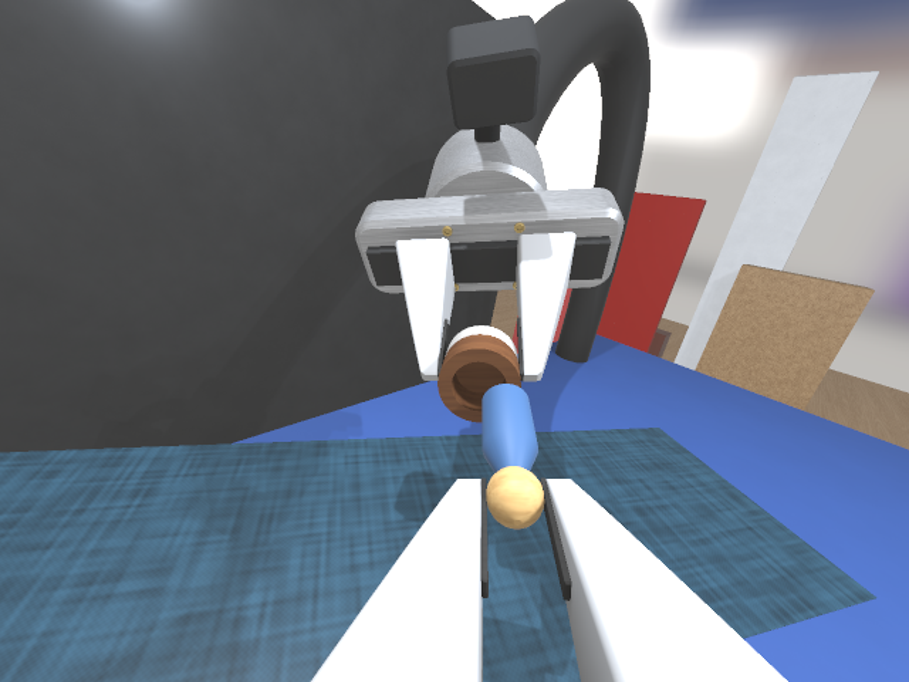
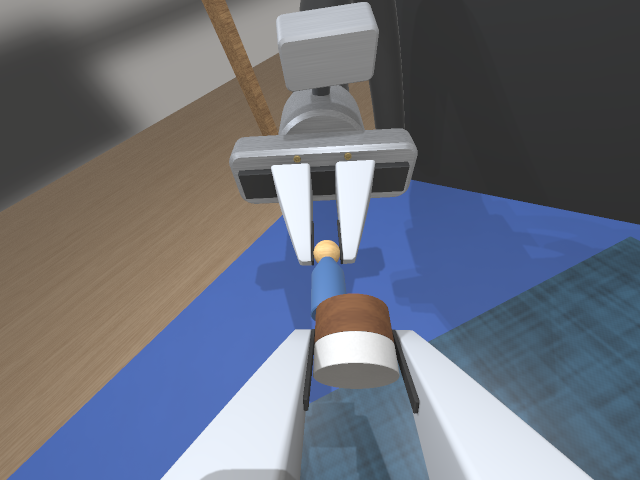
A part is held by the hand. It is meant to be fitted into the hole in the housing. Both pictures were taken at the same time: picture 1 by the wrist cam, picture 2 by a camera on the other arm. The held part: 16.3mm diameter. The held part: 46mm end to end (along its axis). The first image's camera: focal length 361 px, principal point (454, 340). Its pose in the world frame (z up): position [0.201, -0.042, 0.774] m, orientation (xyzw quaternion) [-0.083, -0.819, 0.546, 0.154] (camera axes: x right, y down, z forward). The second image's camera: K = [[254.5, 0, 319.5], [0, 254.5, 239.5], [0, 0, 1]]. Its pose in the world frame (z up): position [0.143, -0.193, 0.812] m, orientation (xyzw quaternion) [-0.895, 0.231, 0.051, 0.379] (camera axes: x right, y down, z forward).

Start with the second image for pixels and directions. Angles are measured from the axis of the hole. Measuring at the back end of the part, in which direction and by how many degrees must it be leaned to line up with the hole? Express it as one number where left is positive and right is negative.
-3°
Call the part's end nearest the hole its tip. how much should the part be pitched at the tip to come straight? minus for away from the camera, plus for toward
-6°
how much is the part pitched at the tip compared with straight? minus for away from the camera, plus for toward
+6°
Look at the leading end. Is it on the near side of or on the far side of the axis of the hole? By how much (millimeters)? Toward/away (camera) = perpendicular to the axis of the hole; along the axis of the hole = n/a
Far side, 4.8 mm
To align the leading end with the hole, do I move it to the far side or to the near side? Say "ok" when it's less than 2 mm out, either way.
Near side
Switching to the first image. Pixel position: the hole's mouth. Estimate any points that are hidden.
(478, 387)
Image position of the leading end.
(505, 402)
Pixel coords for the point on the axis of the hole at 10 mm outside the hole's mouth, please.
(477, 402)
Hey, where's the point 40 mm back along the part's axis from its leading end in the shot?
(515, 500)
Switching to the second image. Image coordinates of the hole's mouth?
(351, 312)
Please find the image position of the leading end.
(329, 315)
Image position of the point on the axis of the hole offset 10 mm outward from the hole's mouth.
(350, 291)
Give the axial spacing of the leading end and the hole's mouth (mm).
1.6 mm
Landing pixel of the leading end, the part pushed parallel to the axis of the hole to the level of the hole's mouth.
(329, 318)
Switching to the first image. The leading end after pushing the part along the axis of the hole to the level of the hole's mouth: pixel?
(505, 399)
